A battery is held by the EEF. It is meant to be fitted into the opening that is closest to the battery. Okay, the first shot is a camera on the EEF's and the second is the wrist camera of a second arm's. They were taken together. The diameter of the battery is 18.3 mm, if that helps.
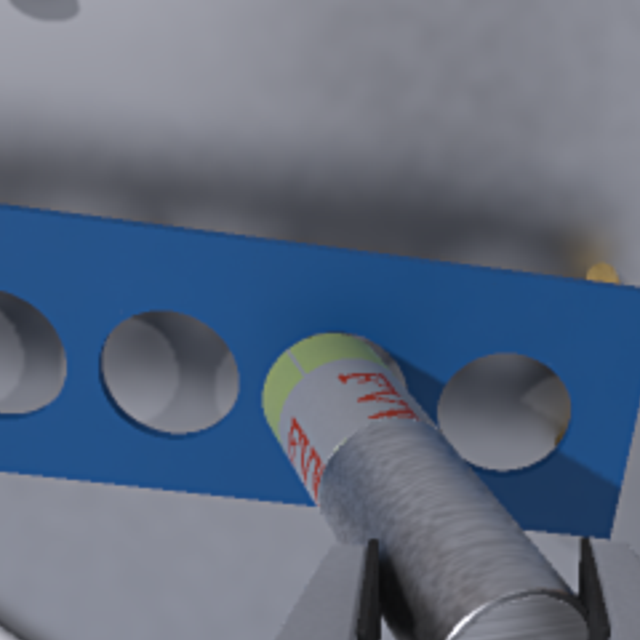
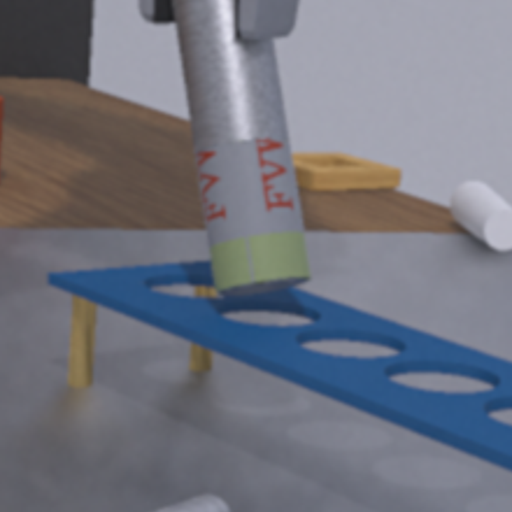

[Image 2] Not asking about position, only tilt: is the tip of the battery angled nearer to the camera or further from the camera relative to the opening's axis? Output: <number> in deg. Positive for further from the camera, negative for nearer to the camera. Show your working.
If it were straight, the battery would be seen about 78° from end-on
It's seen about 96° from end-on
Its tail end leans 96 - 78 = 18° further from the camera, so its tip points nearer to the camera
=> -18
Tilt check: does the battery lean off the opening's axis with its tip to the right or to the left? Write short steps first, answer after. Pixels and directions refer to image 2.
Tip at [264, 287]
50 mm back along its center line: [225, 34]
If it were straight, that would be at [284, 25]
The difference has a component of 59.7 px to the left
At about 5.3 px/mm, that's 59.7 / 5.3 = 11.3 mm
Its tail end leans asin(11.3 / 50) = 13° that way, so its tip points to the right
=> right
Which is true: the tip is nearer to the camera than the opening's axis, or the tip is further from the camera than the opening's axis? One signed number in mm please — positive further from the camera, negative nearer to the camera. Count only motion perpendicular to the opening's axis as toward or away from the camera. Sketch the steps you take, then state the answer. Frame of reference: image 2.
Image 2: tip at [264, 287], opening at [268, 312]
Image 1: tip at [324, 392], opening at [338, 397]
Let g be the gap along the axis, d the offset away from image 2's camera, and s the offset to the right in image 2
s ≈ -1.2 mm
In image 2 it looks 4.6 mm out along the axis: 0.97 g + 0.23 d = 4.6
In image 1 it looks -2.1 mm across the axis (right is positive): 0.85 d - 0.53 s = -2.1
Solving: g = 5.5 mm, d = -3.2 mm
=> -3.2
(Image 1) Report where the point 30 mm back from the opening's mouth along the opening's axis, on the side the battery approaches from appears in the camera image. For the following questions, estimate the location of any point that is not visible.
[319, 491]
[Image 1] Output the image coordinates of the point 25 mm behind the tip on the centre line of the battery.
[383, 475]
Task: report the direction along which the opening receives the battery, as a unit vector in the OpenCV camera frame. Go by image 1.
[-0.02, -0.48, 0.88]
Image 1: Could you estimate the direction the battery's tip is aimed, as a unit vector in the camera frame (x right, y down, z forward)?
[-0.40, -0.50, 0.77]
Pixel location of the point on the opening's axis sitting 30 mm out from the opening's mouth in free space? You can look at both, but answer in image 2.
[280, 159]
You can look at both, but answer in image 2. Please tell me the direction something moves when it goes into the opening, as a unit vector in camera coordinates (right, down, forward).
[-0.09, 0.98, 0.16]
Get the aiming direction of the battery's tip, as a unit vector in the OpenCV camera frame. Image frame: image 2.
[0.17, 0.98, -0.13]
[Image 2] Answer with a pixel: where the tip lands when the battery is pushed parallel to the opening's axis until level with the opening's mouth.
[261, 315]
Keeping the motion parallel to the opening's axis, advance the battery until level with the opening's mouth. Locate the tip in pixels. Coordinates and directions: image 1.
[328, 377]
